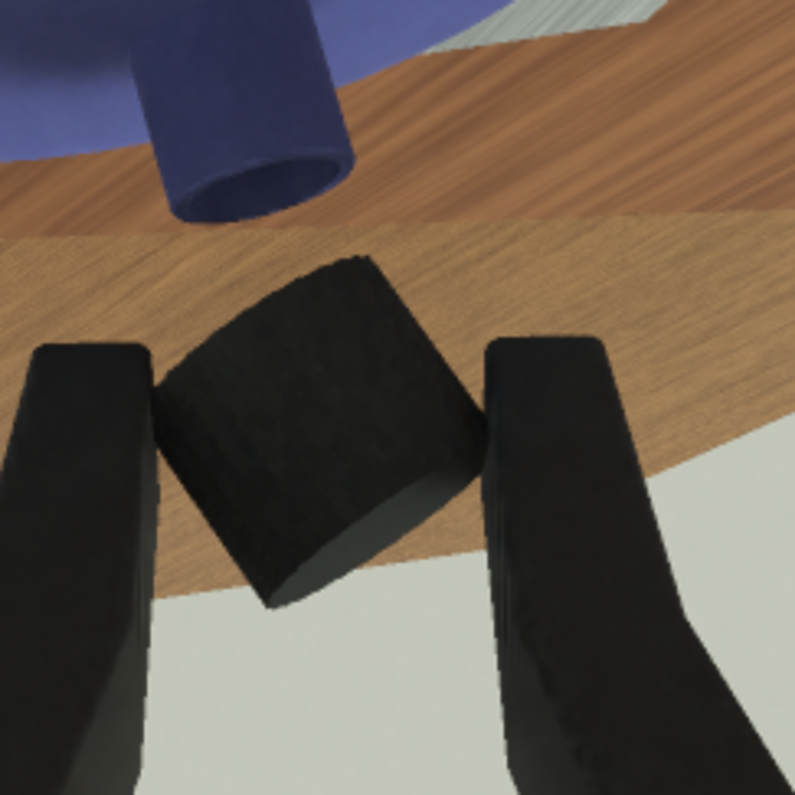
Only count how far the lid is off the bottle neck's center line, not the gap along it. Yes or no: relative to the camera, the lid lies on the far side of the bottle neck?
Yes
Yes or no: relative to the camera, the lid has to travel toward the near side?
Yes
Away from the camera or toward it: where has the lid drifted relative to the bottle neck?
Away from it
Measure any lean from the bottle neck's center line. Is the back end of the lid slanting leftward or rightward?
It slants rightward.
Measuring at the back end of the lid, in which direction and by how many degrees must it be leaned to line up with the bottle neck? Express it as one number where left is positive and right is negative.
+19°
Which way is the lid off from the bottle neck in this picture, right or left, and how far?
Left, 3.2 mm
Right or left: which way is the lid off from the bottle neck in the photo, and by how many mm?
Left, 3.2 mm
